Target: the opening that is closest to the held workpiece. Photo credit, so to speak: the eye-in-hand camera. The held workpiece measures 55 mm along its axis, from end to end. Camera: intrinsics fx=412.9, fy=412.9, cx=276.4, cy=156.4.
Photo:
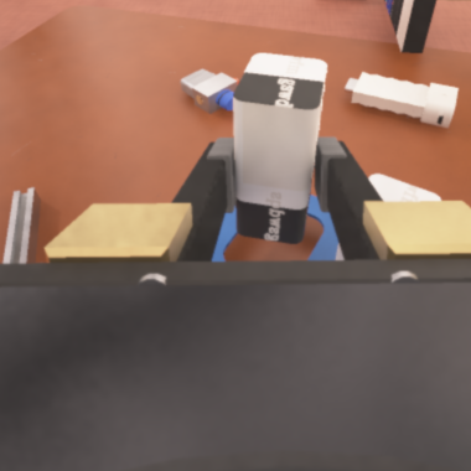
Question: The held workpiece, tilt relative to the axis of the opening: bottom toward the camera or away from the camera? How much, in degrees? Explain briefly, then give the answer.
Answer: If it were straight, the held workpiece would be seen about 41° from end-on
It's seen about 44° from end-on
Its tail end leans 44 - 41 = 3° away from the camera, so its bottom points toward the camera
Answer: Toward, 3 deg
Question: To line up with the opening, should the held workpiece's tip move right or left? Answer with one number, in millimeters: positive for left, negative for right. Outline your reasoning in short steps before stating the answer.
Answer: Bottom at [275, 209], opening at [275, 239]
Gap along the axis ≈ 18.5 mm
Pushed straight in, it lands at [275, 239]
Its miss has a component of 0.2 px right
Scale that way ≈ 2.45 px/mm
Offset = 0.2 / 2.45 = 0.1 mm
Answer: +0.1
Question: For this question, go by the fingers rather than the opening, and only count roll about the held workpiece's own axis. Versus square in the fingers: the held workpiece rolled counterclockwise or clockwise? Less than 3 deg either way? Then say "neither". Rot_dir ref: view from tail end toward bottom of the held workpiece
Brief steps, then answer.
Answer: Across its bottom, its midline runs from [244, 204] to [307, 214]
Square in the fingers, that would run from [243, 208] to [307, 210]
So it's rolled about 10° clockwise
Answer: Clockwise
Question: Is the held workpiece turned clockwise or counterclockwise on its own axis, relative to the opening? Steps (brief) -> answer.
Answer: Across its bottom, its midline runs from [244, 204] to [307, 214]
Matched to the opening, that would run from [248, 197] to [304, 221]
So it's rolled about 19° counterclockwise
Answer: Counterclockwise
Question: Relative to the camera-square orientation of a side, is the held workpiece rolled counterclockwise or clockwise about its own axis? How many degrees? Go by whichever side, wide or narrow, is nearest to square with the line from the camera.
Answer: Clockwise, 8 deg
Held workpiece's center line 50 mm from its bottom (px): [282, 93]
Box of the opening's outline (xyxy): [215, 194, 329, 294]
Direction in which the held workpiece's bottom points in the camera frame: [-0.04, 0.78, 0.62]
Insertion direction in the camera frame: [-0.01, 0.74, 0.67]
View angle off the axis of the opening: 37 deg
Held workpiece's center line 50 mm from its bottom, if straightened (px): [276, 98]
